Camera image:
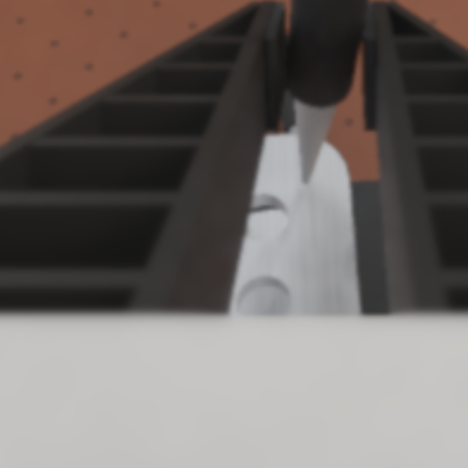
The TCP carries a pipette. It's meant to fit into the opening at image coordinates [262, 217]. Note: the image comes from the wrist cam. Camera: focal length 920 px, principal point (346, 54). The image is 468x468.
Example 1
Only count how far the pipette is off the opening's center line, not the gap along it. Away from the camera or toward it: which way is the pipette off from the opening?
away
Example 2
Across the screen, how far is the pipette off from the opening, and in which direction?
10.5 mm to the right
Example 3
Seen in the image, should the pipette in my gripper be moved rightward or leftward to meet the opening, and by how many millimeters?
Leftward, 10.5 mm
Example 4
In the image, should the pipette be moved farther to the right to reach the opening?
No
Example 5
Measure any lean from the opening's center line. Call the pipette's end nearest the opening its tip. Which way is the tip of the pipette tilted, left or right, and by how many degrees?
Left, 5.6 degrees
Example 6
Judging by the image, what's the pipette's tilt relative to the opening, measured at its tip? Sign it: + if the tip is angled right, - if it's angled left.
-5.6°
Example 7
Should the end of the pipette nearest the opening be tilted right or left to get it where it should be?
right
